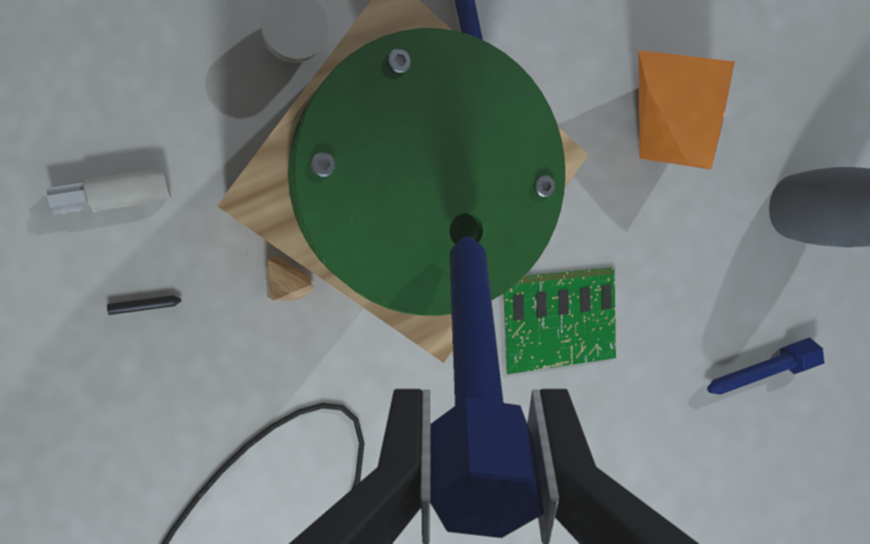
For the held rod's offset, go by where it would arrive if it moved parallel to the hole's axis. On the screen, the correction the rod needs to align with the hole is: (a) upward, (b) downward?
(a) upward
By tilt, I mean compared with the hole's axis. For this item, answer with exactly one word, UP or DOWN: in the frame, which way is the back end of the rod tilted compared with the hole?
DOWN
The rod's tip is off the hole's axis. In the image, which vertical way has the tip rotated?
Up
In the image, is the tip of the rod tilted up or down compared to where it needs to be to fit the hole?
up
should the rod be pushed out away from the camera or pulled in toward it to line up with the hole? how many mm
pushed out away from the camera, 1.7 mm
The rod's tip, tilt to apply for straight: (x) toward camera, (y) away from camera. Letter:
x
